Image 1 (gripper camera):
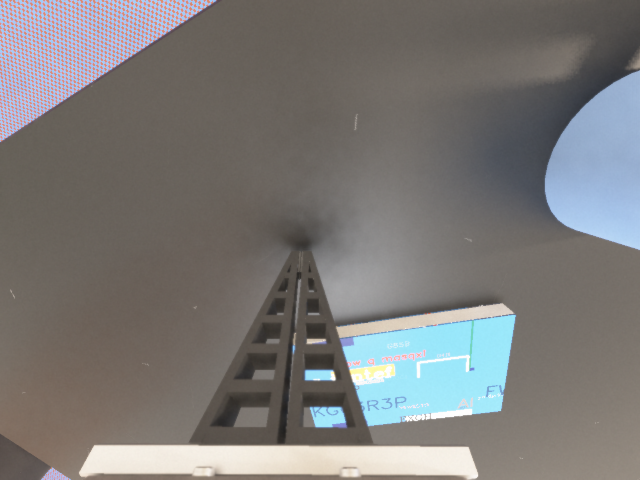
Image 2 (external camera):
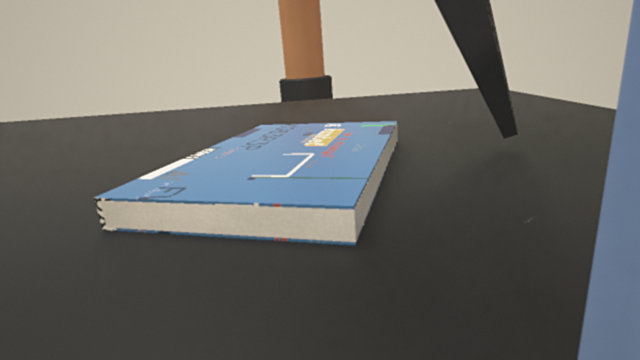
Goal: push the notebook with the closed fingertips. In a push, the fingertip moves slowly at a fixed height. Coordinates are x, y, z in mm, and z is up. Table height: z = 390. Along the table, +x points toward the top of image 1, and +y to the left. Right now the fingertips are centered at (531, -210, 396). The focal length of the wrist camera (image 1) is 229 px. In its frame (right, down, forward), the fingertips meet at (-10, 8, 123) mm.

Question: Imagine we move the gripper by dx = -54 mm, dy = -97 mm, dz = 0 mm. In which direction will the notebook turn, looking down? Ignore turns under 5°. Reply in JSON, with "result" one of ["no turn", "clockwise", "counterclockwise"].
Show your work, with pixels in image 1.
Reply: The push goes from (301, 255) to (461, 334).
In image 1, it goes mostly right.
The center of mass is at (400, 373).
The push's line passes above the center of mass.
Pushing right, above the center of mass, turns it clockwise.
Answer: {"result": "clockwise"}

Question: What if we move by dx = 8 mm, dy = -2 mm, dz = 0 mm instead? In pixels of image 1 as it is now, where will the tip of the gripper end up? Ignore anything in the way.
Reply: (305, 241)

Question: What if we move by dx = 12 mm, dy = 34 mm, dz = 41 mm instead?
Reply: (192, 273)
